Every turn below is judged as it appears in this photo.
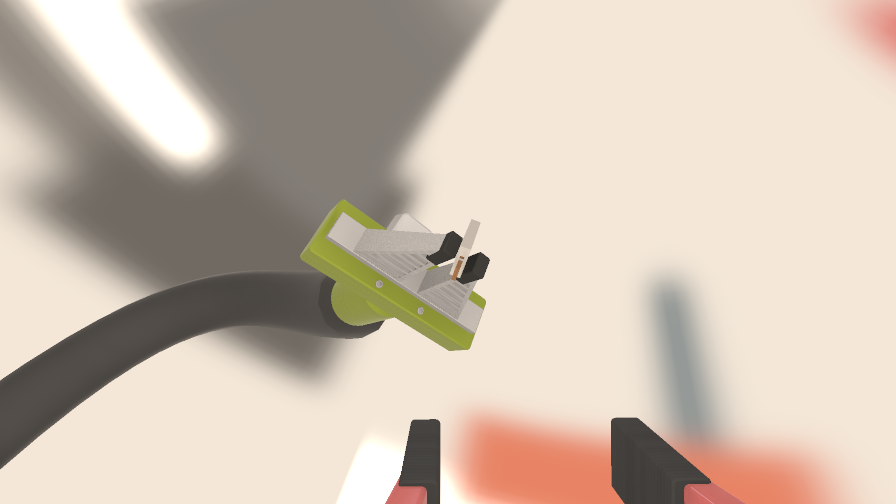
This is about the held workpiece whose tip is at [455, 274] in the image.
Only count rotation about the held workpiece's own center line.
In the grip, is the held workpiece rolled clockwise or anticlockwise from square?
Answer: Anticlockwise
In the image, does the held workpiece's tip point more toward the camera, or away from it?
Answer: Toward
